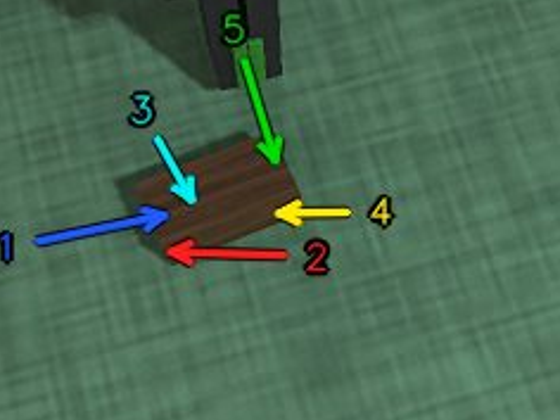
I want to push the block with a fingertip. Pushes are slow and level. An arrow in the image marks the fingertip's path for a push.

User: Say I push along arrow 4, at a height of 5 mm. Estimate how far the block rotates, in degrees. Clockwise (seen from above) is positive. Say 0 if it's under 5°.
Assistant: 0
